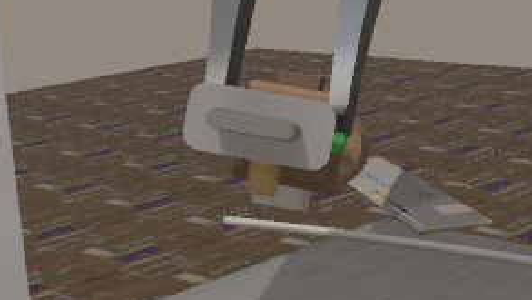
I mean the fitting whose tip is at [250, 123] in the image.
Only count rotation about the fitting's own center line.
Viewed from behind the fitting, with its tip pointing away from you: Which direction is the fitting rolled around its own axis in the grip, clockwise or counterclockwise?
Counterclockwise
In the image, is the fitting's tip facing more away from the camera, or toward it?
Toward
